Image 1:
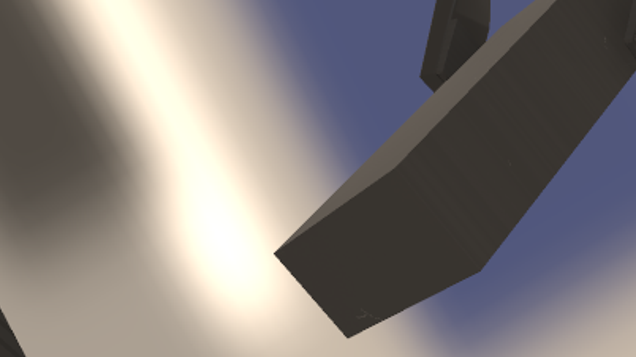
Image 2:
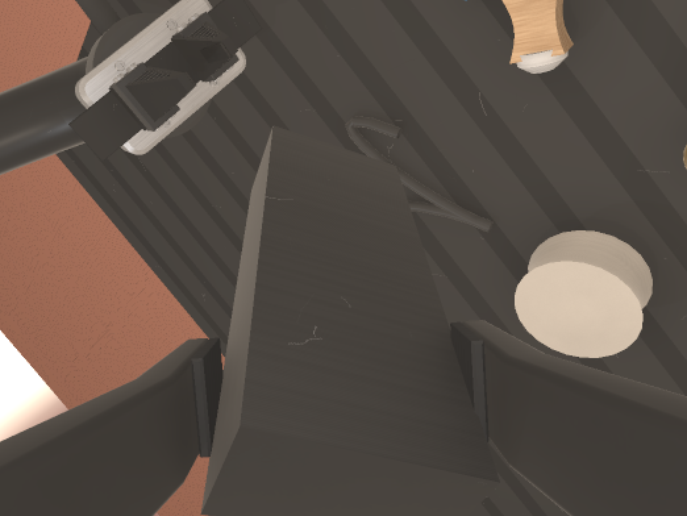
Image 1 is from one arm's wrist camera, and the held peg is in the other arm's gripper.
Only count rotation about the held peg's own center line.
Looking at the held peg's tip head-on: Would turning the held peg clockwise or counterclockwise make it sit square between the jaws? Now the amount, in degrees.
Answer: Clockwise, 24°
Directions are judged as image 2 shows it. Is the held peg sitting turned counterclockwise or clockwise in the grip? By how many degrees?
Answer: Clockwise, 24°
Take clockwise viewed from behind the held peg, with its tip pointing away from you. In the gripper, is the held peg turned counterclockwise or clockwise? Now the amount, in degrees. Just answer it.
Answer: Clockwise, 24°
